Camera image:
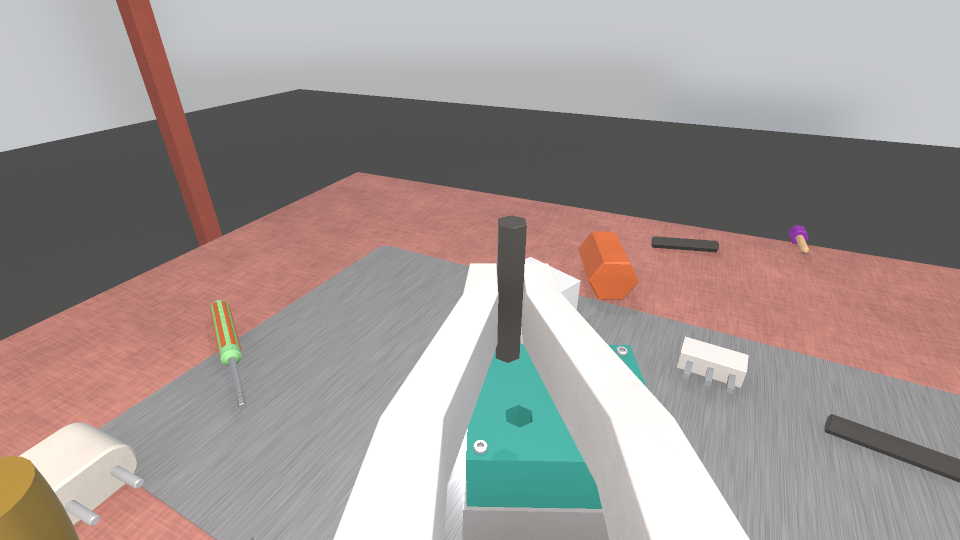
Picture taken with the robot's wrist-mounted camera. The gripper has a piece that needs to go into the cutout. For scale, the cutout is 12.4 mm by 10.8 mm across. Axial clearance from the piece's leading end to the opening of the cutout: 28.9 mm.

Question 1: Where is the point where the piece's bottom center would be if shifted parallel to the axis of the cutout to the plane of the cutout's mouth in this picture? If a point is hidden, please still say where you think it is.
(505, 406)
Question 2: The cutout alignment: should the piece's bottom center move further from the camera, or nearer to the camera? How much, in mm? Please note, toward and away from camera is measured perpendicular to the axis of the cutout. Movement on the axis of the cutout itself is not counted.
nearer, 4.3 mm
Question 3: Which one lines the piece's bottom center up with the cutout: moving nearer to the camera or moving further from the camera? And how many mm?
nearer, 4.3 mm
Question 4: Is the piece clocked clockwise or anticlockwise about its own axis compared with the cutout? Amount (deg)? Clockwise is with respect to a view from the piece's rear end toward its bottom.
anticlockwise, 1°
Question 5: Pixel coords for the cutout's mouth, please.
(518, 415)
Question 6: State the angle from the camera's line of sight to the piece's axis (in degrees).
49°
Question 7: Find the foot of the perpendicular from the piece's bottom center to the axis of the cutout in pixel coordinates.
(522, 363)
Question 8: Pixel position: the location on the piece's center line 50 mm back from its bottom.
(511, 242)
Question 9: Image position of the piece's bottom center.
(507, 354)
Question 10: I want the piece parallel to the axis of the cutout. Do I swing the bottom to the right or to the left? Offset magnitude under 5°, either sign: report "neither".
neither
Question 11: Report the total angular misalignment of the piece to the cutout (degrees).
0°
